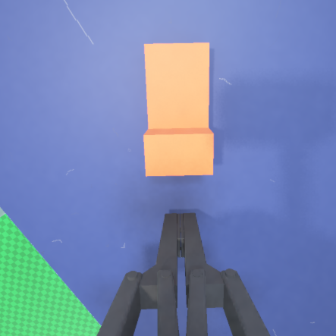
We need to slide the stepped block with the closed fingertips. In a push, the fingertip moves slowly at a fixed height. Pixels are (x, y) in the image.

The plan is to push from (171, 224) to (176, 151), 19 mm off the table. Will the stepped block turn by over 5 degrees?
No.
